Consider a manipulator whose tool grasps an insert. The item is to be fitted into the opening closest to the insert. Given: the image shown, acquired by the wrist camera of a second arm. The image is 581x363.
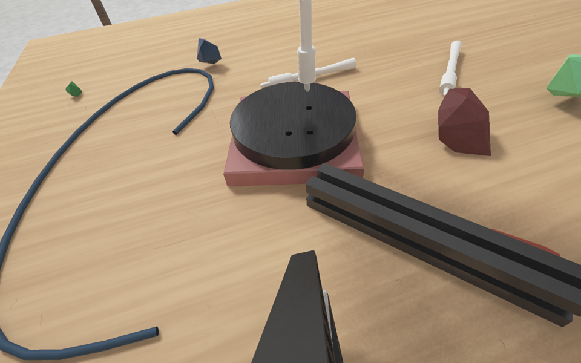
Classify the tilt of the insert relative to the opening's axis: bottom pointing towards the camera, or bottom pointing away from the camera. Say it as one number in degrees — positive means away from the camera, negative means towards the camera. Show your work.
If it were straight, the insert would be seen about 59° from end-on
It's seen about 56° from end-on
Its top leans 59 - 56 = 3° towards the camera, so its bottom points away from the camera
Final answer: +3
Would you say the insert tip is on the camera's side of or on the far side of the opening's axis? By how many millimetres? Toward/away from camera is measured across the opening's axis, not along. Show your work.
Bottom at (307, 91), opening at (309, 107)
Gap along the axis ≈ 12.1 mm
Pushed straight in, it lands at (308, 106)
Its miss has a component of 1.9 px away from the camera
Scale that way ≈ 0.82 px/mm
Offset = 1.9 / 0.82 = 2.3 mm
Final answer: 2.3 mm to the far side
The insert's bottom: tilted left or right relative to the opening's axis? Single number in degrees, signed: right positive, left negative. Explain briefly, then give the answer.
Bottom at (307, 91)
50 mm back along its center line: (305, 13)
If it were straight, that would be at (304, 12)
The difference has a component of 0.9 px right
At about 1.78 px/mm, that's 0.9 / 1.78 = 0.5 mm
Its top leans asin(0.5 / 50) = 1° that way, so its bottom points left
Final answer: -1
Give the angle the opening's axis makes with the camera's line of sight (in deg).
56
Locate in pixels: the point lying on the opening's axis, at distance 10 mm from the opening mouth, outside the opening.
(308, 95)
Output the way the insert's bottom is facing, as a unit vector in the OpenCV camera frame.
[0.06, 0.65, 0.76]
